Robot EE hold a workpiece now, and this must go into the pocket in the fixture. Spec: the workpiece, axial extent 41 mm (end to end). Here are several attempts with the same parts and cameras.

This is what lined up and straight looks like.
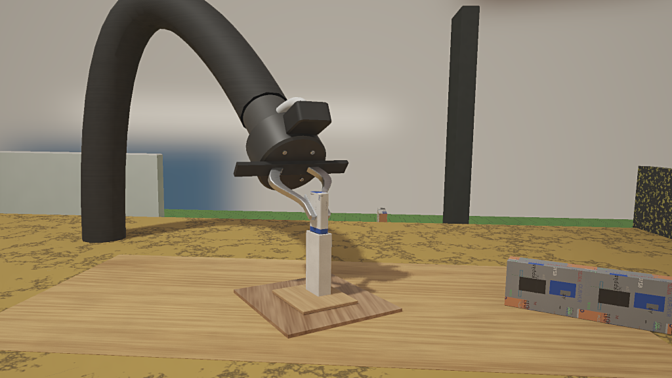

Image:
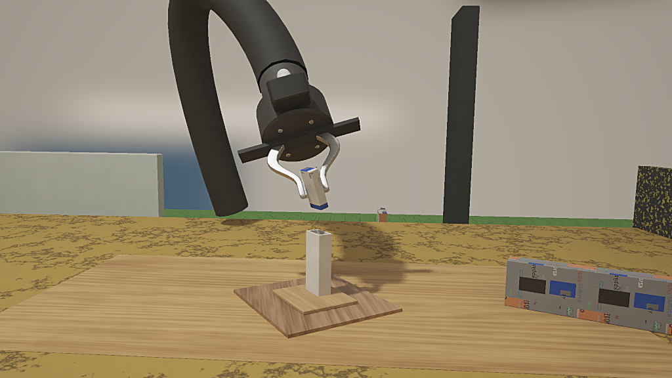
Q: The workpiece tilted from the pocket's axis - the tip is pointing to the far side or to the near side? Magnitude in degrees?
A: 10 deg to the far side
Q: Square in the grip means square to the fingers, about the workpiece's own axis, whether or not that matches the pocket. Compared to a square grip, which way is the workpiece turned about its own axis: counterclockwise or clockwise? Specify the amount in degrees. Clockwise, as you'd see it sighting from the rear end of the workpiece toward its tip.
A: 27 deg counterclockwise
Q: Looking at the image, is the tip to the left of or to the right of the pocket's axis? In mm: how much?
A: 0.5 mm right
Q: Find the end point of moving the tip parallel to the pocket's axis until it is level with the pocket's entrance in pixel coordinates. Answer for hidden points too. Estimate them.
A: x=319, y=232

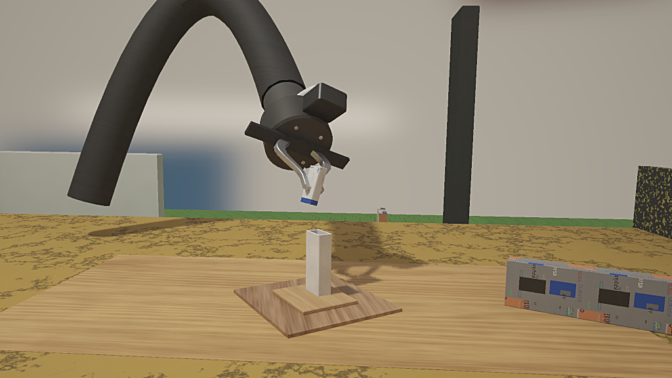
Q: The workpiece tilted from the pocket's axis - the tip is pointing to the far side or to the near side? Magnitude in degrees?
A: 9 deg to the near side
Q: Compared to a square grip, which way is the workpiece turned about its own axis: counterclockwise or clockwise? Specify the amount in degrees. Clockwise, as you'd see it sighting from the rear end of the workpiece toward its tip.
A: 0 deg
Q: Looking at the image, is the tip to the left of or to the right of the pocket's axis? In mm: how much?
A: 11.1 mm left
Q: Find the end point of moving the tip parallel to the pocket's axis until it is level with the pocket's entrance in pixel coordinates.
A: x=308, y=227

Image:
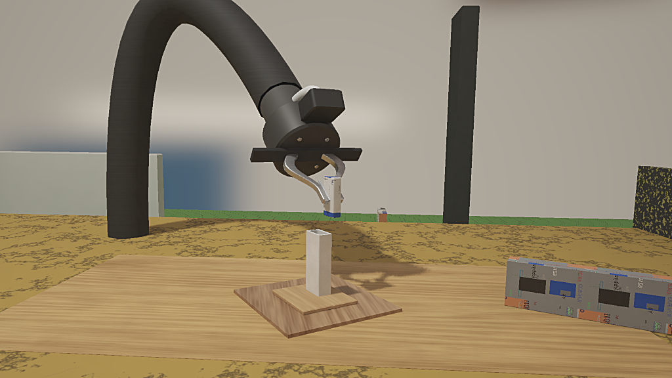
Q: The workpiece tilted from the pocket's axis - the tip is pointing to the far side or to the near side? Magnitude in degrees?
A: 0 deg
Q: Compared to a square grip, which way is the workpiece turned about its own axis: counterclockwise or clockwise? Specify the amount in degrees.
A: 0 deg
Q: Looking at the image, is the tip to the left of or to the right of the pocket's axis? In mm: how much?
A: 13.3 mm right
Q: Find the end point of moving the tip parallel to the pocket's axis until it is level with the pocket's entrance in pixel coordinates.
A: x=331, y=229

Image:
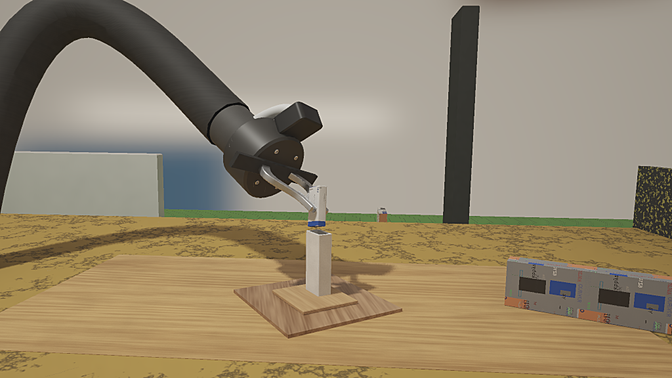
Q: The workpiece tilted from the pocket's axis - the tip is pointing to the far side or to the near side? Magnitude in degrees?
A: 15 deg to the near side
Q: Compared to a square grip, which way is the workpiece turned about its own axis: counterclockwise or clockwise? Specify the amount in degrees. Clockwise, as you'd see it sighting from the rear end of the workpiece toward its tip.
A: 26 deg clockwise
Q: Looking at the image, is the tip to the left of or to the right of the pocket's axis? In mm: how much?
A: 2.5 mm left
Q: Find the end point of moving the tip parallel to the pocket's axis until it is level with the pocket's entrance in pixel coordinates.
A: x=316, y=231

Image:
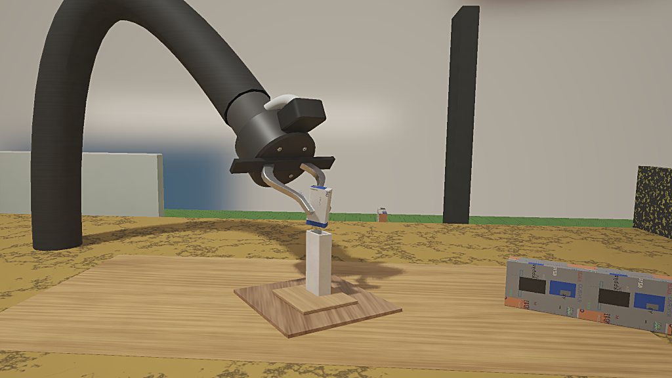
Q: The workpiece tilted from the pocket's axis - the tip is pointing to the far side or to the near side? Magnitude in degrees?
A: 7 deg to the far side
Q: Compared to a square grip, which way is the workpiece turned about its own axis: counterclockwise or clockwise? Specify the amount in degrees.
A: 30 deg counterclockwise
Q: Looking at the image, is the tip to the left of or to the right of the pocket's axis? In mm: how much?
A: 2.3 mm left
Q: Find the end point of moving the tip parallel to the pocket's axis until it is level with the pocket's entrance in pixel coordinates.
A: x=316, y=229

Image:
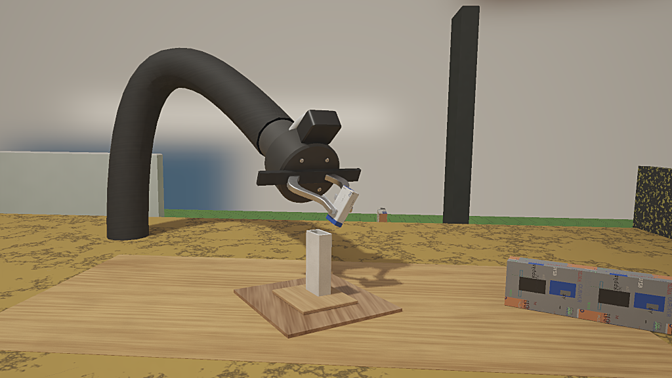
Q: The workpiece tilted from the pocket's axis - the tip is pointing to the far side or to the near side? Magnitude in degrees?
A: 1 deg to the near side
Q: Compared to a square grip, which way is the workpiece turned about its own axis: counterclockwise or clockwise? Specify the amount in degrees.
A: 4 deg clockwise
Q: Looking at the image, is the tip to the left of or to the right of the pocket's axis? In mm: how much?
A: 14.7 mm right
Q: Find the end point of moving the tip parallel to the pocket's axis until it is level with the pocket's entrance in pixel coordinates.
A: x=332, y=227

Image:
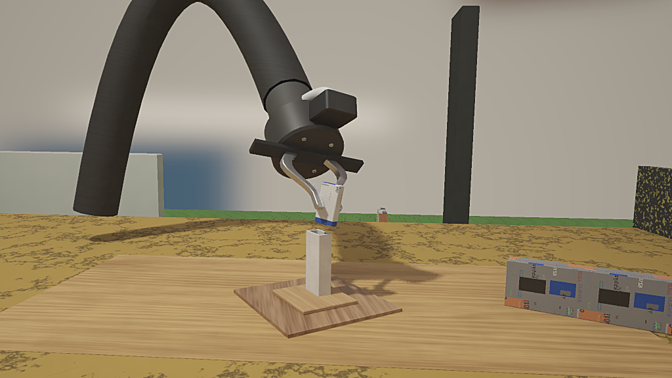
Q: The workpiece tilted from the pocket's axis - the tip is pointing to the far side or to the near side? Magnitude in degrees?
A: 2 deg to the near side
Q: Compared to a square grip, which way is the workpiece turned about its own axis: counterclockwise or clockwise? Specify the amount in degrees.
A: 26 deg counterclockwise
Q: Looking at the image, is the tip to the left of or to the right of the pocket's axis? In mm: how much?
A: 6.4 mm right
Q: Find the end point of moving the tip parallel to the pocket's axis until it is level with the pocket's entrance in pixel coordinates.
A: x=325, y=234
